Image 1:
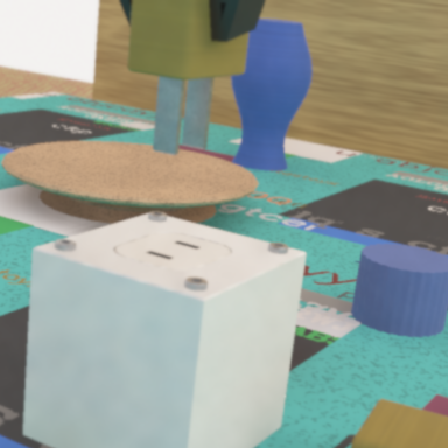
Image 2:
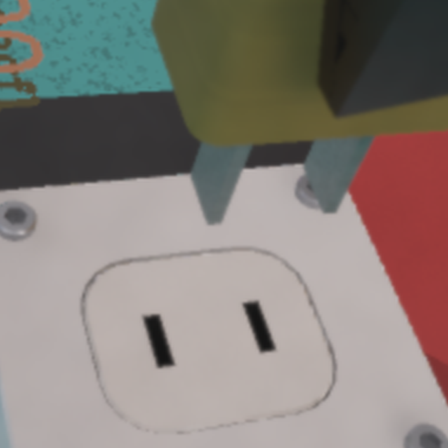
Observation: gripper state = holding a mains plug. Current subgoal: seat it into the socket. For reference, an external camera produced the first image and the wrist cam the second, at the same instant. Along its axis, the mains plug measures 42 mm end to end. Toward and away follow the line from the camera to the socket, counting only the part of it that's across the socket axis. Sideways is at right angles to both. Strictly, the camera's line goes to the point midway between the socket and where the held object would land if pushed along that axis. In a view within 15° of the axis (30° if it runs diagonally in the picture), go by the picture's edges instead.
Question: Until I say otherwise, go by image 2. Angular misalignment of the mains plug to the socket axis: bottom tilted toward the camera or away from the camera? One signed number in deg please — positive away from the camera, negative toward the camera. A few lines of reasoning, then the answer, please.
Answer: If it were straight, the mains plug would be seen about 42° from end-on
It's seen about 42° from end-on
Its tail end leans 42 - 42 = 0°
Answer: 0
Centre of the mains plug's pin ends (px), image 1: (180, 150)
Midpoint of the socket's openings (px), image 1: (173, 250)
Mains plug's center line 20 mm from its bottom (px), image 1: (188, 65)
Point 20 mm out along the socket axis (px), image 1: (181, 170)
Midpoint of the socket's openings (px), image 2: (209, 333)
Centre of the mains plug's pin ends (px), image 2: (262, 196)
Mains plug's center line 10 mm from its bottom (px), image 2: (289, 132)
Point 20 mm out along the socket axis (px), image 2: (253, 233)
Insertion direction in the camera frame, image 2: [-0.21, 0.68, 0.70]
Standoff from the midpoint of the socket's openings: 24.8 mm
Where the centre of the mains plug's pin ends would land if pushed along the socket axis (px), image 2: (207, 325)
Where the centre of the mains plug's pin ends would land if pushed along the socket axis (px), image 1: (170, 248)
